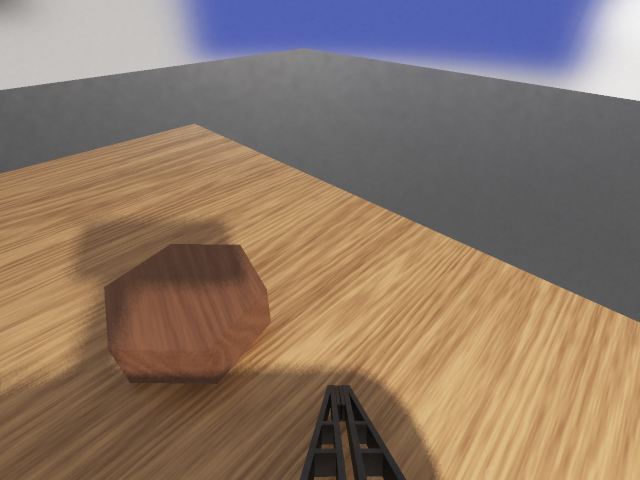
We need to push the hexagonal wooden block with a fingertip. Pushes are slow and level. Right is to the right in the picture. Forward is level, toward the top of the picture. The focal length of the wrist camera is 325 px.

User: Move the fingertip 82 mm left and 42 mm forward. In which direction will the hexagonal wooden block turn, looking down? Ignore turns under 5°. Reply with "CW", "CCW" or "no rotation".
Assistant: CW

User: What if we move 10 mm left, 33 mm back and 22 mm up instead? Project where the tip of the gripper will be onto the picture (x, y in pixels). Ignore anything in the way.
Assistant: (313, 462)
